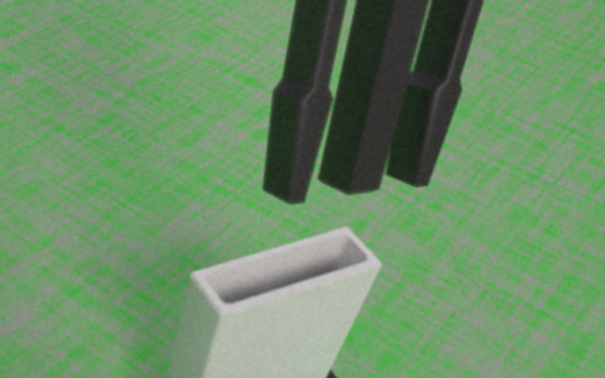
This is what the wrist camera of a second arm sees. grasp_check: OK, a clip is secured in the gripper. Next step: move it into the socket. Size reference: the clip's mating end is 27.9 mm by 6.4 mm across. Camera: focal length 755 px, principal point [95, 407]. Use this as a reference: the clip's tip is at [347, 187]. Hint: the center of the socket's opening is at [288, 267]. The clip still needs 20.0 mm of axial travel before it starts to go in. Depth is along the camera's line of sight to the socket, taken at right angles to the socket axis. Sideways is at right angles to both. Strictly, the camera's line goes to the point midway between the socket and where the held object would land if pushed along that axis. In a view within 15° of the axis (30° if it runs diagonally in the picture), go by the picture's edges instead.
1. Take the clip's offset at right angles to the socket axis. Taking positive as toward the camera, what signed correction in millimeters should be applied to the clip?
-4 mm

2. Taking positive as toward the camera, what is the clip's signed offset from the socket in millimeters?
+4 mm

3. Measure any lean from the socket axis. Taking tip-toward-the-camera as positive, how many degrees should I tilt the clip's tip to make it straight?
-18 degrees

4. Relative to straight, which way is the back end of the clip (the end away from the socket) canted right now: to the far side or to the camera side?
Far side

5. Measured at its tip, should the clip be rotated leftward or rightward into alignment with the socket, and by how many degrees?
Leftward, 8°

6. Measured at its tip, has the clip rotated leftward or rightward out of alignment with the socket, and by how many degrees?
Rightward, 8°

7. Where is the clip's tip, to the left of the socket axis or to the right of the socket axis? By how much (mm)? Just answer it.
4 mm right

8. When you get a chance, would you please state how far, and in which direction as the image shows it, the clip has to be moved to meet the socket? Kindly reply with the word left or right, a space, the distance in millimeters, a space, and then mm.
left 4 mm

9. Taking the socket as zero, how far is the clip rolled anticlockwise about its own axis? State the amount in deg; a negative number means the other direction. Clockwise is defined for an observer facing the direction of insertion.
0
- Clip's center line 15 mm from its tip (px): [375, 72]
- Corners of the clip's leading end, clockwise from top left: [260, 189], [397, 172], [430, 185], [289, 205]
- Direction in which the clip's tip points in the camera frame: [-0.05, 0.82, 0.57]
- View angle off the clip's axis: 73 degrees
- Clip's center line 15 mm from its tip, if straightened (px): [387, 87]
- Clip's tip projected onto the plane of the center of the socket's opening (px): [306, 289]
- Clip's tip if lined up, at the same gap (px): [325, 164]
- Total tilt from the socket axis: 20 degrees
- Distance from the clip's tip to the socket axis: 5 mm
